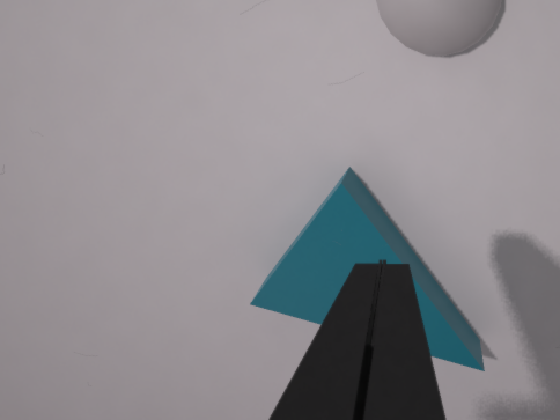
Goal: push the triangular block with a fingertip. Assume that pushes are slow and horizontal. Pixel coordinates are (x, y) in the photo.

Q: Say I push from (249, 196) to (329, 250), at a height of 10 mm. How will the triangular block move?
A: It slides along with almost no turn.
